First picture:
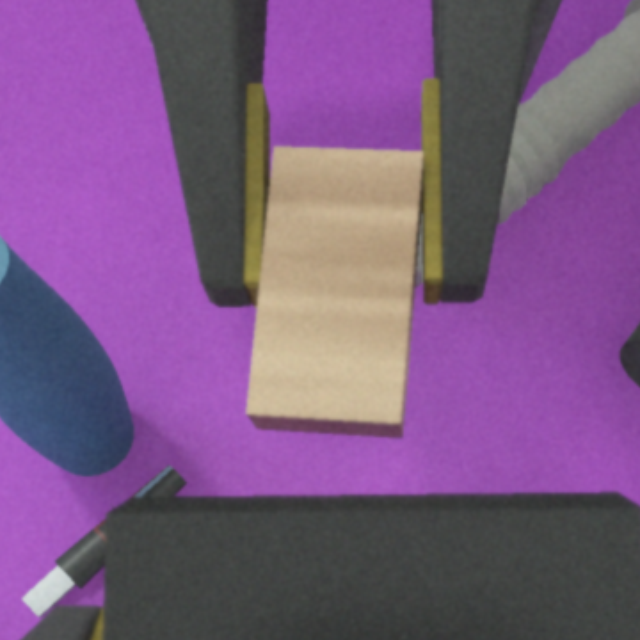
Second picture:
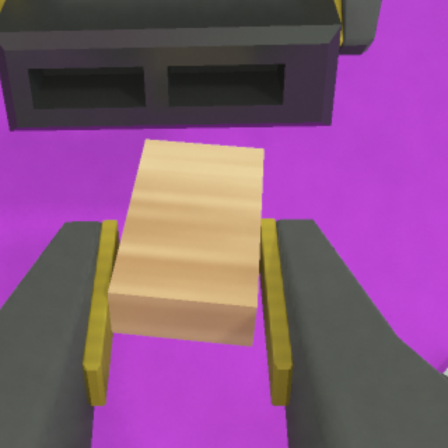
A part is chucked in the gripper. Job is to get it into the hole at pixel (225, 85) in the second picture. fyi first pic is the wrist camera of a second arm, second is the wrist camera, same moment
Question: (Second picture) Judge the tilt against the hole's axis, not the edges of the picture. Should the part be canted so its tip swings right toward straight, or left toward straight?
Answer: Left
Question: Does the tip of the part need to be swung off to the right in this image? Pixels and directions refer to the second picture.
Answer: No.
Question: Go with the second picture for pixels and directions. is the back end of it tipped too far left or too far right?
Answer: left
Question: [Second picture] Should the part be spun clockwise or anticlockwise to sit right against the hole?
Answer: anticlockwise
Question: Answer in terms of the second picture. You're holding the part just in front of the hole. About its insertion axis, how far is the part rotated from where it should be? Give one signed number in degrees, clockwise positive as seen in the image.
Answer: +3°
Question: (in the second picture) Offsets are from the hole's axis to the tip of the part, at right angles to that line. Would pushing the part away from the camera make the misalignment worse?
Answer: Yes
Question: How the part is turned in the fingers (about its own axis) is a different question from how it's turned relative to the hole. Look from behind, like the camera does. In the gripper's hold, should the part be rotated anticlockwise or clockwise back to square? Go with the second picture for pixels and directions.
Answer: It should be rotated anticlockwise by 3 degrees.
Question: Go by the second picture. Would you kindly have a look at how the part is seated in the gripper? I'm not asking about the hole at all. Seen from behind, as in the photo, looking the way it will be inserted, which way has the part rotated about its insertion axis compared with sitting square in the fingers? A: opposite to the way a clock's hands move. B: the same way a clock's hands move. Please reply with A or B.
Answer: B
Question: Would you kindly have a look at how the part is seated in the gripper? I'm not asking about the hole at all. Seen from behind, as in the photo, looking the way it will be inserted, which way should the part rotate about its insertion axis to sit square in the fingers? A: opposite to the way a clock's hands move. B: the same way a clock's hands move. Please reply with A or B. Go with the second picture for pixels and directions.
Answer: A
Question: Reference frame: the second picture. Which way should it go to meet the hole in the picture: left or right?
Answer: Right
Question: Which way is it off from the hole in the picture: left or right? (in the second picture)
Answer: Left
